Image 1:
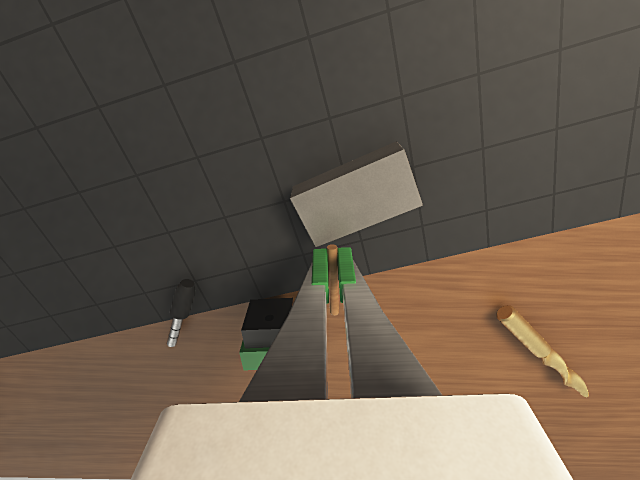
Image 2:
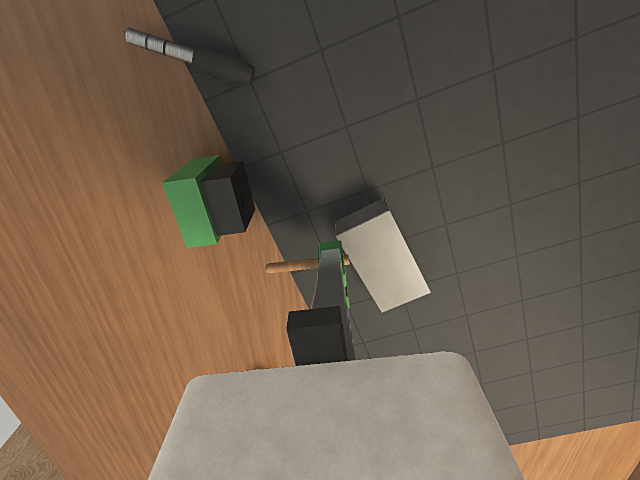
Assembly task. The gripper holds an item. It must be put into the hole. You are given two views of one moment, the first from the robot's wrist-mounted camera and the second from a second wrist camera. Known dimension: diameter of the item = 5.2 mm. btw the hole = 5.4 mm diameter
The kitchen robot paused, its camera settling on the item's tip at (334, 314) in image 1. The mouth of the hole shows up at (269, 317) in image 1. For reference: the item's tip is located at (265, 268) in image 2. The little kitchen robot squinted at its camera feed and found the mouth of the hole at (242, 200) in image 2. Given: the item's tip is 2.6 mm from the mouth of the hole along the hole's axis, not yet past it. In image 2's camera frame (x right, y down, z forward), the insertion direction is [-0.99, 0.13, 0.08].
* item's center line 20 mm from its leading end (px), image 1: (333, 285)
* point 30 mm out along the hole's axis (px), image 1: (262, 274)
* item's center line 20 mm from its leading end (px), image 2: (302, 264)
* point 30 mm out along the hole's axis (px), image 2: (305, 192)
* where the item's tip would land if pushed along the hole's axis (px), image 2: (260, 269)
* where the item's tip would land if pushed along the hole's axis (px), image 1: (334, 318)
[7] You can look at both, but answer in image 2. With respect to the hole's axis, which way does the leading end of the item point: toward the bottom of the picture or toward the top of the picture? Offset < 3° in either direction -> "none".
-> none
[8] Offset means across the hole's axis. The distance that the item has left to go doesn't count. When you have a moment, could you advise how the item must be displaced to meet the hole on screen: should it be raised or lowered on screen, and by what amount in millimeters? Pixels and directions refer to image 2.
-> Raised, 34.8 mm
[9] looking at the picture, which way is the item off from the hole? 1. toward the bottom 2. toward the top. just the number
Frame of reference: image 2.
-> 1
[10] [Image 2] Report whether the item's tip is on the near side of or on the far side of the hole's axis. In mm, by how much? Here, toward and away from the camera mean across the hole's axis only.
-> far side, 14.4 mm
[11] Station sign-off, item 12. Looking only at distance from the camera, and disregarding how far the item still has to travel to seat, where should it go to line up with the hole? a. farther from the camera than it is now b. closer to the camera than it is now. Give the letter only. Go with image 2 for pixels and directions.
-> b
